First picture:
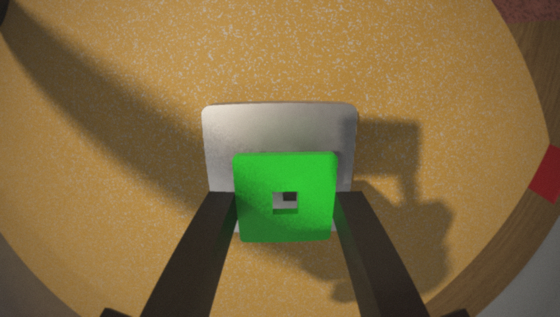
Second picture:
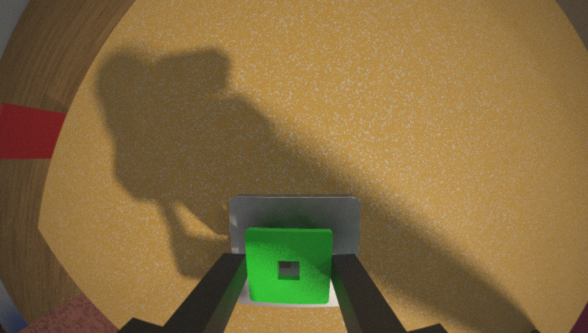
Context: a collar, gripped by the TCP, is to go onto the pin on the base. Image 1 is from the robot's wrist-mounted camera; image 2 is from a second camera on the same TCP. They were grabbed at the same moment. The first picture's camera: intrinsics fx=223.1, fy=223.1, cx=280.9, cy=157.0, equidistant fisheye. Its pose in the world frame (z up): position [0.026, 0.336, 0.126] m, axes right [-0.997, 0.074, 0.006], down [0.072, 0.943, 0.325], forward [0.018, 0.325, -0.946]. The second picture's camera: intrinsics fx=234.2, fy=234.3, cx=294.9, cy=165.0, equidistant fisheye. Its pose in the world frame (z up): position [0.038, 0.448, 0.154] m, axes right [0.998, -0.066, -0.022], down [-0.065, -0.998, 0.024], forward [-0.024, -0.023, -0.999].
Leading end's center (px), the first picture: [285, 197]
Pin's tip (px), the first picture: [289, 195]
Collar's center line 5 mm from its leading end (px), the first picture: [285, 202]
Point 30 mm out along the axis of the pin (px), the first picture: [292, 232]
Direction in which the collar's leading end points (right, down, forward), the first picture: [-0.03, -0.30, 0.95]
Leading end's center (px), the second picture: [289, 266]
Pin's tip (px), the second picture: [285, 262]
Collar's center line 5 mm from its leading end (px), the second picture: [288, 270]
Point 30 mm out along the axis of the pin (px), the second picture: [281, 289]
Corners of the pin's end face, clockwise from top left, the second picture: [279, 257], [291, 257], [291, 268], [279, 267]
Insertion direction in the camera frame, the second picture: [0.02, -0.02, 1.00]
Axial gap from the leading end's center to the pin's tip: 3.5 mm
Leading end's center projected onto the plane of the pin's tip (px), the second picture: [289, 263]
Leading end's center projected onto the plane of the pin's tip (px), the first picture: [284, 194]

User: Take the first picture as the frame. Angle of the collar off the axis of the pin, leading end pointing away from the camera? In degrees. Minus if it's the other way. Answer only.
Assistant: 2

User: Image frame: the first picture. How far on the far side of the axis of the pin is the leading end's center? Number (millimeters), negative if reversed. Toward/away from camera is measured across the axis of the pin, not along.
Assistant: -0.6

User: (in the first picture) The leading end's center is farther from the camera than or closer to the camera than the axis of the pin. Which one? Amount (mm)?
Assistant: 0.6 mm closer

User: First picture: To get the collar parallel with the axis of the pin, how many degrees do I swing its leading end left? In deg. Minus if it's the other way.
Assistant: -2

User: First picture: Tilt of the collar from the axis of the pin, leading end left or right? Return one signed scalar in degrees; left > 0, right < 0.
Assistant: 2
